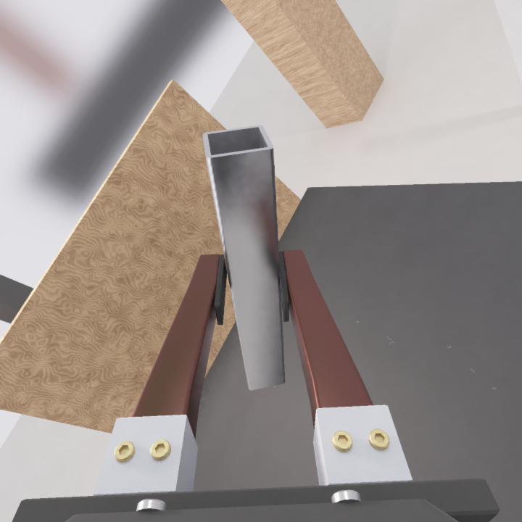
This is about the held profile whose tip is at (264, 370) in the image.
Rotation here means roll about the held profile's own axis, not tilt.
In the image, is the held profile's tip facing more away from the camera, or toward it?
away

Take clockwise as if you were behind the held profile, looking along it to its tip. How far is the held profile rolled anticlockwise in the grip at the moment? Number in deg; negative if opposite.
+9

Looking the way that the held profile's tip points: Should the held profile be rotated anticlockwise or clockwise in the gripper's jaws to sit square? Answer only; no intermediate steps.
clockwise
